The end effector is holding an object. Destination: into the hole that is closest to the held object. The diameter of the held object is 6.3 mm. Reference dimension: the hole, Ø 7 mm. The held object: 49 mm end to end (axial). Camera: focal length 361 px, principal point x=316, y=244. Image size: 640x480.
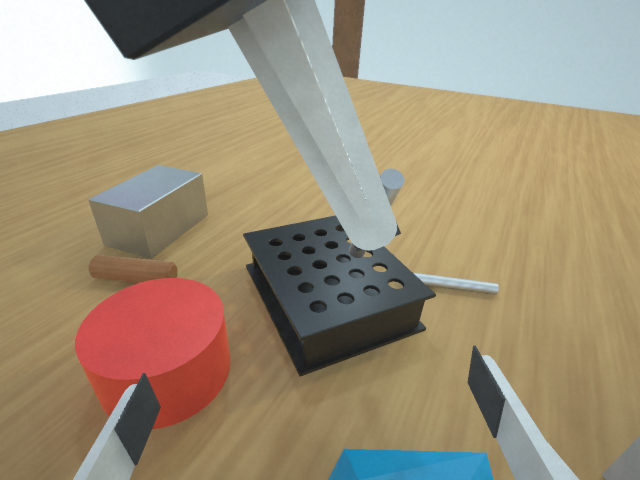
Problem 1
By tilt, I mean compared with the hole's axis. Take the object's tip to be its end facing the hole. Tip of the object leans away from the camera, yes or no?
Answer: Yes
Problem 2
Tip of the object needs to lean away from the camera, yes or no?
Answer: No
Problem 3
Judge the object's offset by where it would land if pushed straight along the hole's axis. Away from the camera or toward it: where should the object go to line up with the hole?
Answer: Away from it
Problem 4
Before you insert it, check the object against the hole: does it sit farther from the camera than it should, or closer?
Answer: Closer
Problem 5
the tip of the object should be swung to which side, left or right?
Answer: right
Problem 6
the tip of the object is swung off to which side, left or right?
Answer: left
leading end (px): x=357, y=250
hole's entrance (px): x=345, y=298
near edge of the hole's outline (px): x=345, y=303
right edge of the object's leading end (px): x=365, y=251
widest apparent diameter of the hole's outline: 17 px
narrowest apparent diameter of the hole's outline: 11 px
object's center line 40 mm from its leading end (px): x=383, y=196
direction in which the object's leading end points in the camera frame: [-0.08, 0.39, 0.92]
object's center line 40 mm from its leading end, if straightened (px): x=369, y=147
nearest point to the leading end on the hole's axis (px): x=351, y=247
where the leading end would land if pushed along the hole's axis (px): x=350, y=301
